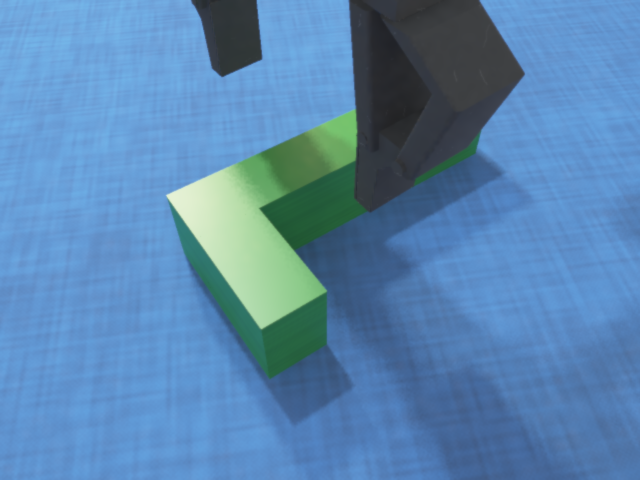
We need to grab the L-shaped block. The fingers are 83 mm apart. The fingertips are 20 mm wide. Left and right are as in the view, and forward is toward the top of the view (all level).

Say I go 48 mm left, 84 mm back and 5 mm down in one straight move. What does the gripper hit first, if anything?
Nothing
